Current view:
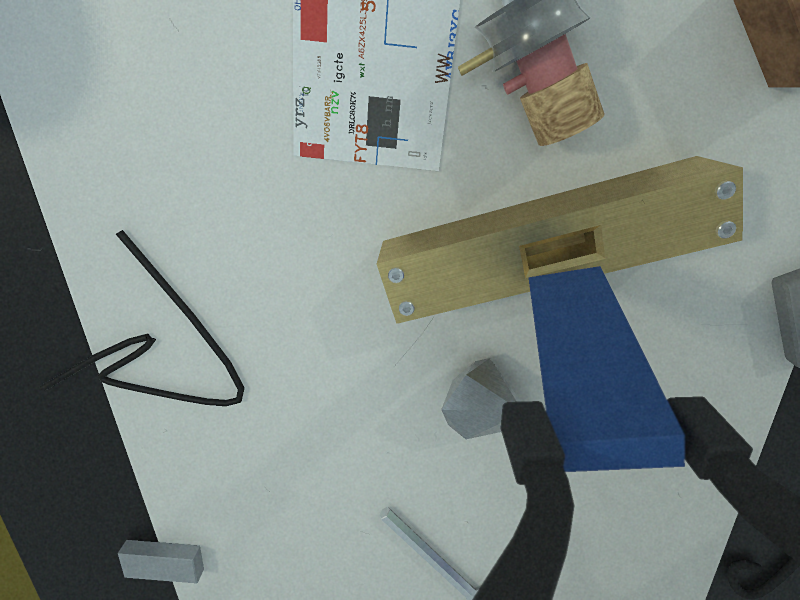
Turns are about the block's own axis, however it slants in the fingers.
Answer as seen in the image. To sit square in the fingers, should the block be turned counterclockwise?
no
